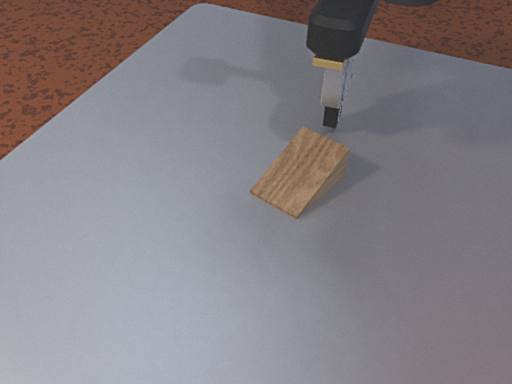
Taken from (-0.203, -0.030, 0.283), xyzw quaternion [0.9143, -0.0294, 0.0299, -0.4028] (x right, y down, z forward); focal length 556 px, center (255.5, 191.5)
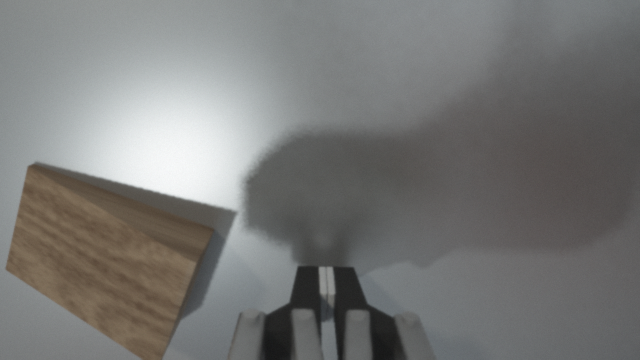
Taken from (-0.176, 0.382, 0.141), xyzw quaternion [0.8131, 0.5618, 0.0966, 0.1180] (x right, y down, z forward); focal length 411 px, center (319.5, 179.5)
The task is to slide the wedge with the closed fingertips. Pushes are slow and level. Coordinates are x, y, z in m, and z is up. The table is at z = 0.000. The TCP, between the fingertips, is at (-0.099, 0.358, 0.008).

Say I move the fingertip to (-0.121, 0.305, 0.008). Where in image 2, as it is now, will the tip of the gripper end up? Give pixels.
(166, 277)

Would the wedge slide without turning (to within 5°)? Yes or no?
Yes

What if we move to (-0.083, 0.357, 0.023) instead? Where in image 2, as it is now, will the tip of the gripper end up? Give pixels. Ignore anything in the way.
(339, 342)

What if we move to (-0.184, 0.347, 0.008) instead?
(196, 68)
